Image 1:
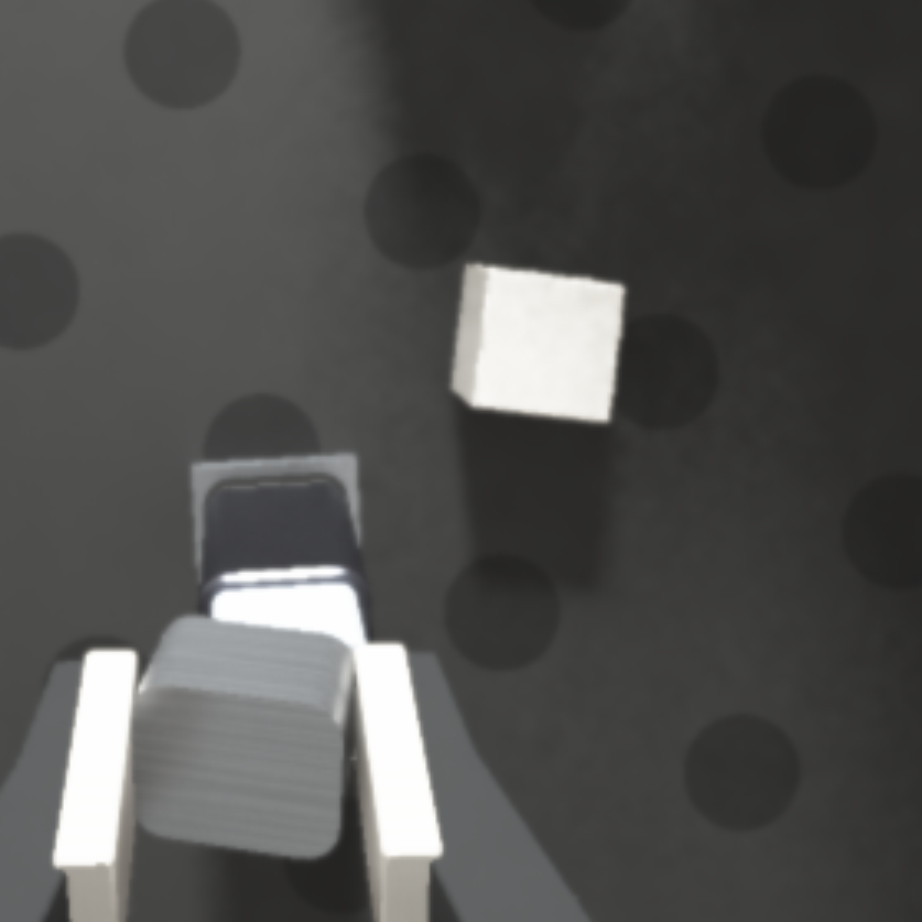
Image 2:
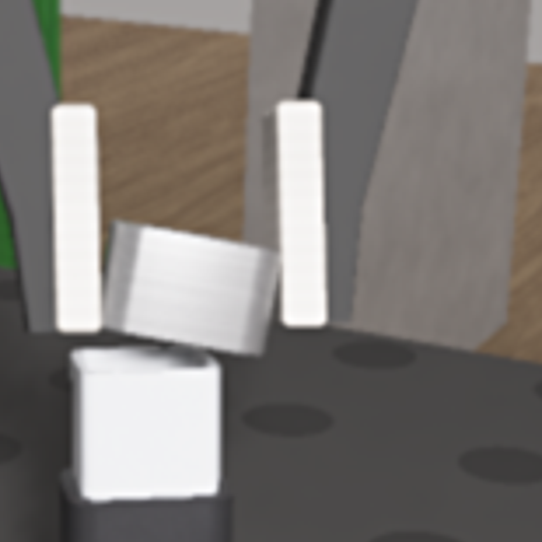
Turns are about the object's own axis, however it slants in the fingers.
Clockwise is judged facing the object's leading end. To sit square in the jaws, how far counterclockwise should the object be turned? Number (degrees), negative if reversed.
-2
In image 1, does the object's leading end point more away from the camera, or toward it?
Away
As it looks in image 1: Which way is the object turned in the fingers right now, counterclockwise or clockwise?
Clockwise
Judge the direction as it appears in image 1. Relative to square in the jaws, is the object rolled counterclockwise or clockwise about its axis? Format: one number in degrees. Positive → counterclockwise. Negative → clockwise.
-2
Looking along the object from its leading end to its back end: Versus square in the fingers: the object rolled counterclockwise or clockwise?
Counterclockwise
